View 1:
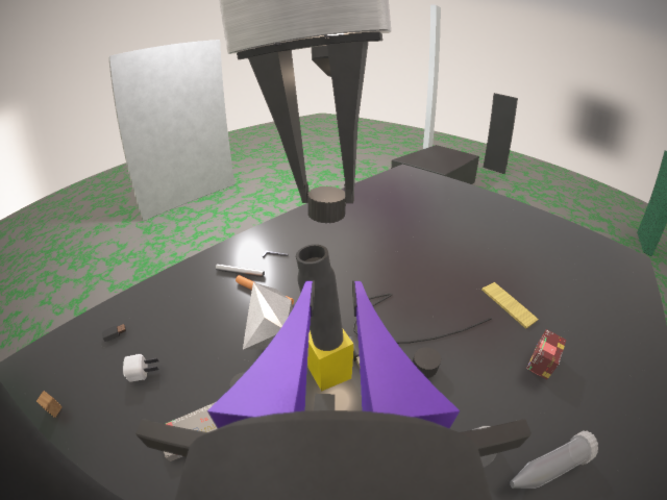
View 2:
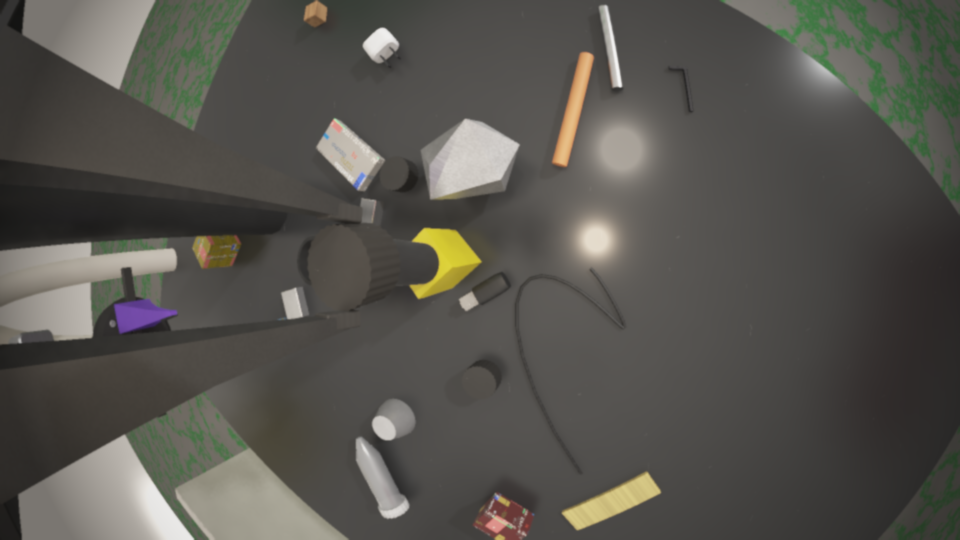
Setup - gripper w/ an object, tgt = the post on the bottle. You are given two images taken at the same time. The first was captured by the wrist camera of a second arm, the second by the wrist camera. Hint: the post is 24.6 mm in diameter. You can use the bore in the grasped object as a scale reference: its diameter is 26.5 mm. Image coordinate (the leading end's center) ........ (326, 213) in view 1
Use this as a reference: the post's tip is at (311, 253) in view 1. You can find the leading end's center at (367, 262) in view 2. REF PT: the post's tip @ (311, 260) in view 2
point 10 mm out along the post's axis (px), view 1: (309, 242)
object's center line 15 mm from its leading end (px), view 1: (327, 197)
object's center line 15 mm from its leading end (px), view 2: (343, 267)
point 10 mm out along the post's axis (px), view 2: (296, 260)
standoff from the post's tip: 8.3 mm
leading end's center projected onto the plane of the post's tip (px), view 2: (380, 262)
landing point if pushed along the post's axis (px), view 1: (327, 222)
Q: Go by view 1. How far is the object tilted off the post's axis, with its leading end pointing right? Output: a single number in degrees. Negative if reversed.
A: -8
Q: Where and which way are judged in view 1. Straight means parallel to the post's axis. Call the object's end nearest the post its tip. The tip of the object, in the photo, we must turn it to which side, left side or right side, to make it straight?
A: right
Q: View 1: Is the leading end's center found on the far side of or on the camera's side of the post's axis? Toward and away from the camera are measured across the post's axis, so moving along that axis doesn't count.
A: far side
